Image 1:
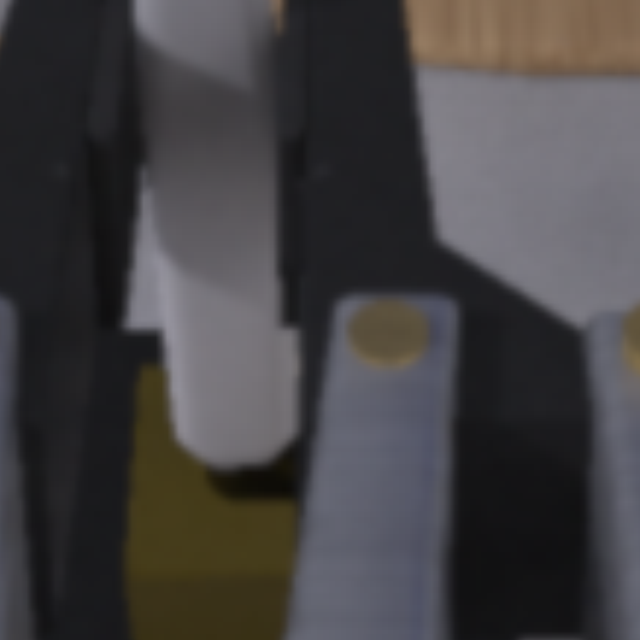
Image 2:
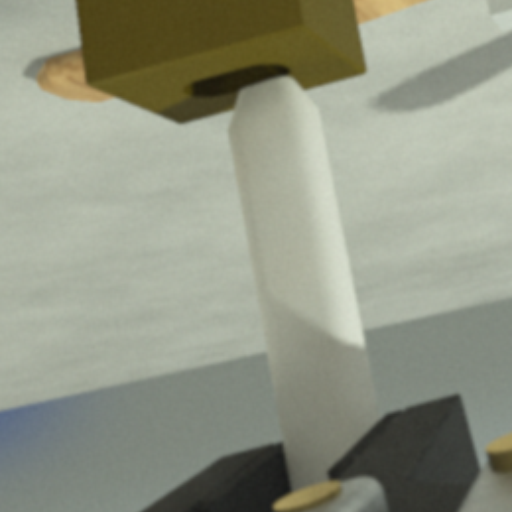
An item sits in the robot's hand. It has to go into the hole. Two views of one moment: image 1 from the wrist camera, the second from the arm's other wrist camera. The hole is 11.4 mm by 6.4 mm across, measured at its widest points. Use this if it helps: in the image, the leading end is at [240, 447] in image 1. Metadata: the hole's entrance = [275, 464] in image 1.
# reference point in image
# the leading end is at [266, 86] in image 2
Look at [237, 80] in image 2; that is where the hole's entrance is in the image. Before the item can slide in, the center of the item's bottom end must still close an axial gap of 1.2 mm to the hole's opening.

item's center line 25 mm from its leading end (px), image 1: [225, 266]
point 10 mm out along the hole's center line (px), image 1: [271, 399]
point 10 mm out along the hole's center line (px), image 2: [251, 167]
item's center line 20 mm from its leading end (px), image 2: [300, 262]
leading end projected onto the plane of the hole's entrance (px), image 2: [265, 76]
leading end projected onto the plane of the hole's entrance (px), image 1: [241, 454]

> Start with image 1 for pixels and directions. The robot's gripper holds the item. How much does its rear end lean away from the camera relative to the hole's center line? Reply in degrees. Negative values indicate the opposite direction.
1

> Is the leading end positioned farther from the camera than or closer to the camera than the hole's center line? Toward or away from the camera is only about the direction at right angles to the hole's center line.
farther

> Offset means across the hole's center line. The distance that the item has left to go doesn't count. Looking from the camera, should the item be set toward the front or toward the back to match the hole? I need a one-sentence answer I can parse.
It should be set toward the front.

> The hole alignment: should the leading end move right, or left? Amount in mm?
2.7 mm right

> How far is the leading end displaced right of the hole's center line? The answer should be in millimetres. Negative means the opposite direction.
-2.7

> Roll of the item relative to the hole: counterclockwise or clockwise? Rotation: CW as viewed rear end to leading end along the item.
counterclockwise

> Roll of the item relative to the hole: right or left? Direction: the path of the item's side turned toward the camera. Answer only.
right

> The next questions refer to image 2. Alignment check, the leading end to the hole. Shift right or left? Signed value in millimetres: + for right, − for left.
-2.9

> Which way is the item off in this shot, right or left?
It's off to the right.
